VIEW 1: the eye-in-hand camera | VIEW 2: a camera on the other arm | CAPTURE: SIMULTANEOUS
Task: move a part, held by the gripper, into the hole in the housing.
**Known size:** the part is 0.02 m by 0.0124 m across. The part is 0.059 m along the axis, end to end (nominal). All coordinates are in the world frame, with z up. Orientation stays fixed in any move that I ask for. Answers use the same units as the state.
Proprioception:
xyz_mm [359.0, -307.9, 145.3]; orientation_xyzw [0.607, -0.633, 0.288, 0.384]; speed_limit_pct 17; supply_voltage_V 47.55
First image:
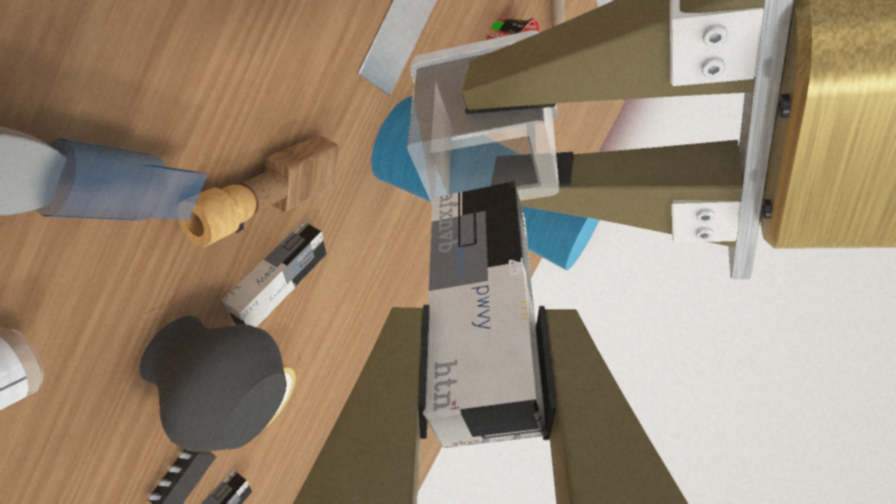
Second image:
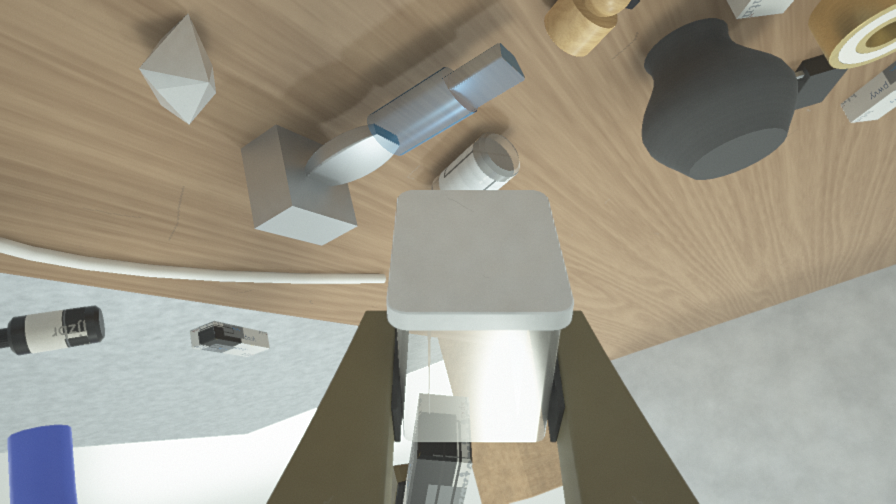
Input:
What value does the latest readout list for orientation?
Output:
[0.607, -0.633, 0.288, 0.384]
